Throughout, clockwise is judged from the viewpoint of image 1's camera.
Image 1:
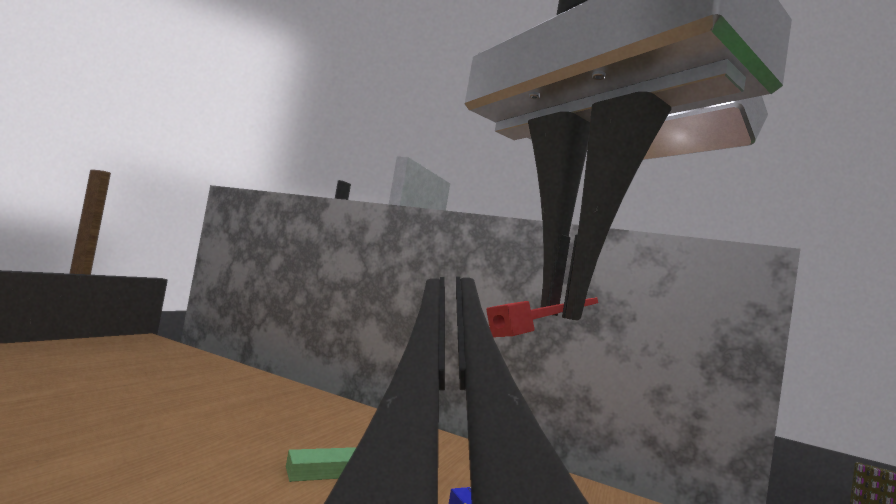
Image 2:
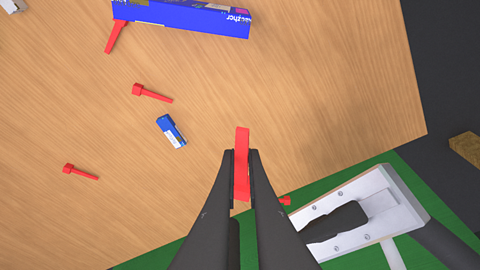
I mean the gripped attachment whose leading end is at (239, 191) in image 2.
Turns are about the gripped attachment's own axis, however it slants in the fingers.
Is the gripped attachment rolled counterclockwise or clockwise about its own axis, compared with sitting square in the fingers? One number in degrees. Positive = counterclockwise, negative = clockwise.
15
